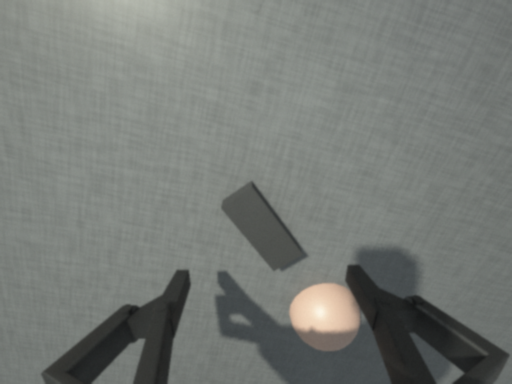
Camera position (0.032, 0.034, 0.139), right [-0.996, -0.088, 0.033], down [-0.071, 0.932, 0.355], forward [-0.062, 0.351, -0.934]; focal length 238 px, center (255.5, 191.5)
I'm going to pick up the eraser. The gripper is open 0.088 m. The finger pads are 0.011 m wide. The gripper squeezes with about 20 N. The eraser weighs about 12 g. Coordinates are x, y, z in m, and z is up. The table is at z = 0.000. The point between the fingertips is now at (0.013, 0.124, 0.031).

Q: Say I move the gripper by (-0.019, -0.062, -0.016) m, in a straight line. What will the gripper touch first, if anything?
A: Nothing

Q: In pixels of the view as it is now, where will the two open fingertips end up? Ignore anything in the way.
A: (232, 165) and (394, 163)

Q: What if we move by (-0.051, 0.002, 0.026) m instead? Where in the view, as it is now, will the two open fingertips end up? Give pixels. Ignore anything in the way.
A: (287, 325) and (469, 319)

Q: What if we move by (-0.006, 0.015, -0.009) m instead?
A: (202, 288) and (343, 284)

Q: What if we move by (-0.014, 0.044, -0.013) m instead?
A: (216, 317) and (344, 313)

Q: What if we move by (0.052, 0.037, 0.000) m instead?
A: (102, 322) and (249, 317)
